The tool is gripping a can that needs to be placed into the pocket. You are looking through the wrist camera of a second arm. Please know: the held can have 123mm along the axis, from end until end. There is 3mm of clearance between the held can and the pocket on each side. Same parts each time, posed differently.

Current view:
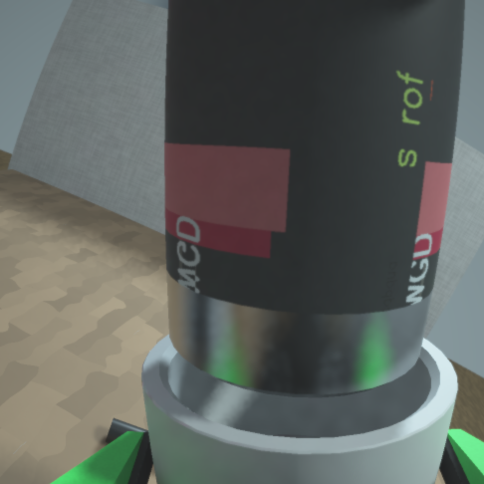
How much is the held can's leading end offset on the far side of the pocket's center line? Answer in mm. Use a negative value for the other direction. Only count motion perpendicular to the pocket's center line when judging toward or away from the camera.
-1.2
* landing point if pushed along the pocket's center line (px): (294, 359)
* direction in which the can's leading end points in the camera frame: [-0.04, 0.88, 0.47]
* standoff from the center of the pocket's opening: 6.9 mm

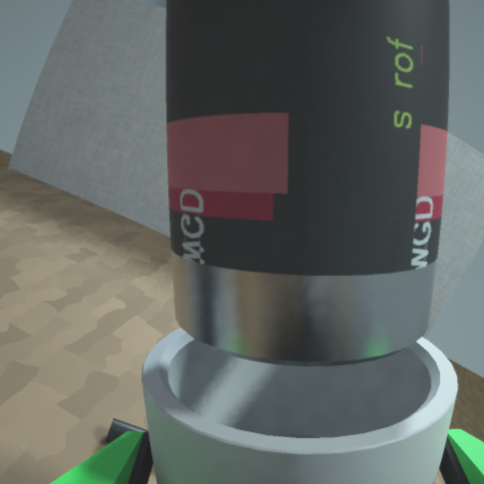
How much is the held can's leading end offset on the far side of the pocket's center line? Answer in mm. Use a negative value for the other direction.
0.0
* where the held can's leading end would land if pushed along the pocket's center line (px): (300, 357)
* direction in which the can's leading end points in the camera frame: [0.00, 0.90, 0.43]
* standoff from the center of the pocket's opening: 11.7 mm

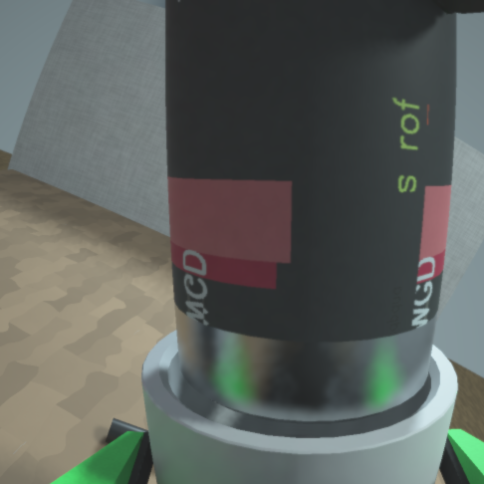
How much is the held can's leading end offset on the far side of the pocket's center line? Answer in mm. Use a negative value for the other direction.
-2.7
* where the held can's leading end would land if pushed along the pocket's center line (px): (303, 362)
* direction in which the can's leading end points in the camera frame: [0.00, 0.90, 0.43]
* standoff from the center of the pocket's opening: 0.5 mm

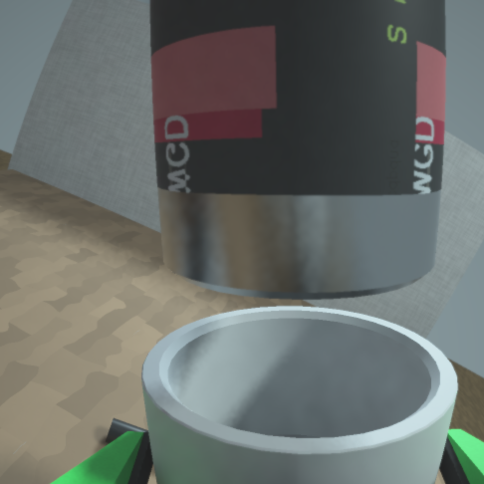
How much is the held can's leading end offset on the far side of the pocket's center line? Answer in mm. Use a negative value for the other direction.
-2.5
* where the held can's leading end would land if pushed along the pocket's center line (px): (295, 361)
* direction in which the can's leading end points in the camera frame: [0.02, 0.89, 0.46]
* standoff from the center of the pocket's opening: 26.7 mm

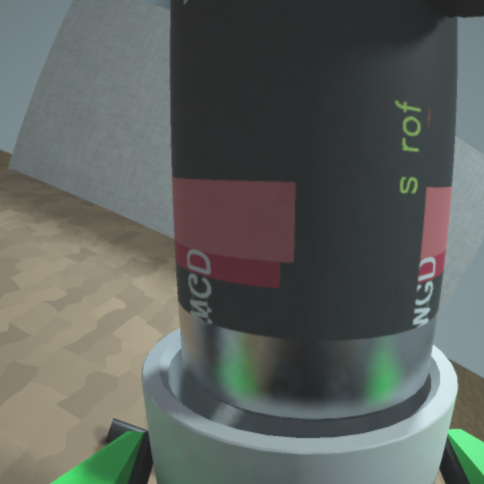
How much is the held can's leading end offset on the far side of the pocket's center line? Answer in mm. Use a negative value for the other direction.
-1.4
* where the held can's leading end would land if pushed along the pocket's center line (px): (305, 359)
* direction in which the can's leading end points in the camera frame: [0.00, 0.90, 0.43]
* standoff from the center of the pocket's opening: 0.2 mm
